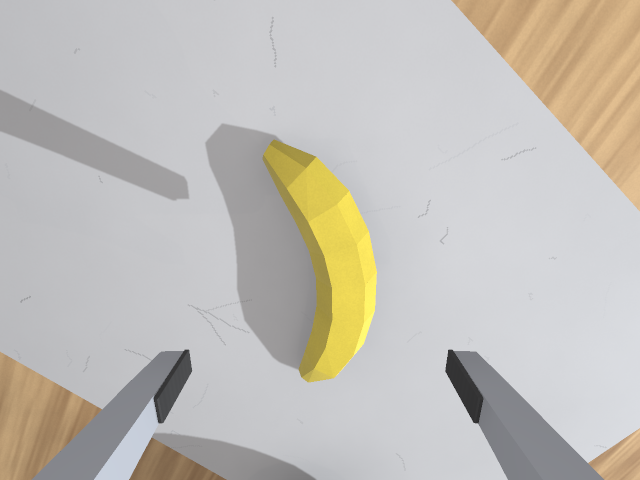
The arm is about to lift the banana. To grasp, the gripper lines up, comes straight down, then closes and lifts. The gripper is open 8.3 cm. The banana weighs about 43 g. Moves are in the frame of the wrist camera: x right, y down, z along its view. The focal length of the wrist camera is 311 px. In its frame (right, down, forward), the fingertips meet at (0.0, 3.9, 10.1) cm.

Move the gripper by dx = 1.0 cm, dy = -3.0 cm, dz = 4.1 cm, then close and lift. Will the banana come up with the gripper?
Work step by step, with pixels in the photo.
Open fingertips: (250, 258) and (431, 258)
Their height above the table: 0.7 cm
Way in: clear.
The fingers overlap it by 1.7 cm from their tips.
Width at the pads: 2.9 cm
Once gripped, the pads press on it about 15° from head-on.
Weight: about 43 g
Center of mass: (332, 275), 0.8 cm horizontally from the middle of where it's gripped
The pads can hold that.
Answer: Yes

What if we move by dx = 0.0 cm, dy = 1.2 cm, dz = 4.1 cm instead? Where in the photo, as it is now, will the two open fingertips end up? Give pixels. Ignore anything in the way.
(227, 351) and (409, 351)

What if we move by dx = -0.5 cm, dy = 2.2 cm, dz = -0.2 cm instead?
(174, 431) and (434, 431)

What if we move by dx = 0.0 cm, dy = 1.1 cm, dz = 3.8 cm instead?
(226, 352) and (411, 352)

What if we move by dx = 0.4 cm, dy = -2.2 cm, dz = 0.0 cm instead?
(202, 292) and (457, 292)

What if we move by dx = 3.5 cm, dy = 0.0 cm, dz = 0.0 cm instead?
(298, 359) and (553, 360)

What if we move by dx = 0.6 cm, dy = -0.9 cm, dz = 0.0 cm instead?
(209, 332) and (464, 332)

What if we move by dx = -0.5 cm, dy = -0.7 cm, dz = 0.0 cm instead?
(175, 338) and (430, 338)
